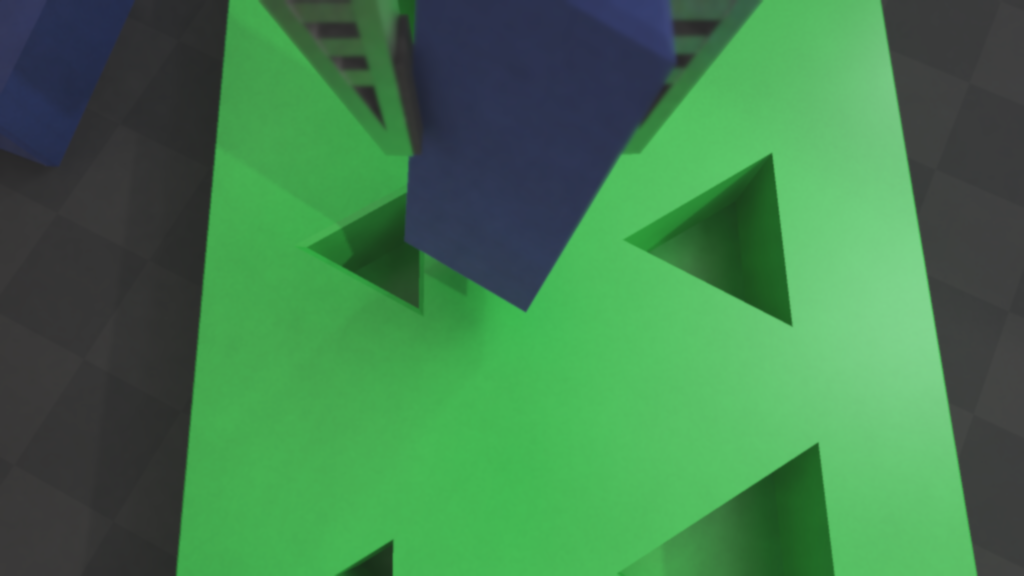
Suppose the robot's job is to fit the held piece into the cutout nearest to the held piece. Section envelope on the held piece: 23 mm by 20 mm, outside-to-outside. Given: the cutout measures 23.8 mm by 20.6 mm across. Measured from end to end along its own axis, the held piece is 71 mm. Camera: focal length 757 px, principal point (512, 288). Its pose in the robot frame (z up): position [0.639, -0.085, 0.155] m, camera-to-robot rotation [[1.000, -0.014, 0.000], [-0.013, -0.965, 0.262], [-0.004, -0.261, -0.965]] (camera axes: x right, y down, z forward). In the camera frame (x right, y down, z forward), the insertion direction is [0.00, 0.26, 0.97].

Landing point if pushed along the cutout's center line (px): (486, 263)
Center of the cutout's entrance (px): (381, 244)

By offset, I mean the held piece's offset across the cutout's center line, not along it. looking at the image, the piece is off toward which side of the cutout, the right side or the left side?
the right side

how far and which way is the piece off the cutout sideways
16.8 mm right
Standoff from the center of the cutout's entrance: 9.1 mm

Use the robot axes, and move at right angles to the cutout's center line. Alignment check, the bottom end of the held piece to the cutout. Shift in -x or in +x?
-x
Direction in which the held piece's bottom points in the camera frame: [-0.15, 0.31, 0.94]

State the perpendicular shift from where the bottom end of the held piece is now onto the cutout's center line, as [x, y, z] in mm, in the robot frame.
[-19.0, 3.9, 0.0]

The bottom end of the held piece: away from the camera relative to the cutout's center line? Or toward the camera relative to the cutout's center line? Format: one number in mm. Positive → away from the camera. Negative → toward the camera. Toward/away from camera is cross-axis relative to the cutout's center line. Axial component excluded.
-9.7

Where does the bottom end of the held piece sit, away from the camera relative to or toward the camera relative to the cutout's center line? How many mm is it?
Toward, 9.7 mm
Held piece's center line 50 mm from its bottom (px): (540, 76)

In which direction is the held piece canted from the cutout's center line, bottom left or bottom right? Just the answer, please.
Left

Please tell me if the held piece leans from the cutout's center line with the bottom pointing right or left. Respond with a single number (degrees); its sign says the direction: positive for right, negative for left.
-9
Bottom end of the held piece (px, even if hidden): (484, 247)

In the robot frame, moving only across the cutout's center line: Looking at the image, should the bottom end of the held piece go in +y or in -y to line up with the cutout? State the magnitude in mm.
+y, 3.9 mm
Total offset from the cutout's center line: 19.4 mm
